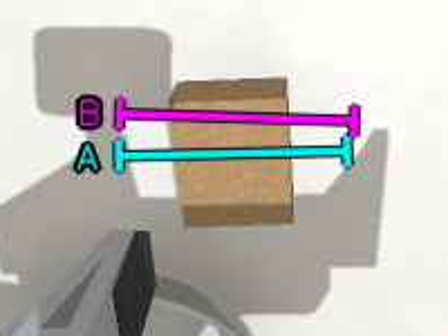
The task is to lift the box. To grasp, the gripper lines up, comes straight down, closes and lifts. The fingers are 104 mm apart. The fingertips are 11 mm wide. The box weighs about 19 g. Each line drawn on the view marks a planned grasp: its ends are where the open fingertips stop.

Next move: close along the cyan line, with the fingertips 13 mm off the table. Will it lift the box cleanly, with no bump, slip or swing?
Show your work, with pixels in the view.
Open fingertips: (119, 156) and (347, 151)
Way in: clear.
The fingers overlap it by 11 mm from their tips.
Width at the pads: 49 mm
Once gripped, the pads press on it head-on.
Weight: about 19 g
Center of mass: (235, 153), 1 mm horizontally from the middle of where it's gripped
The pads can hold that.
Answer: Yes.
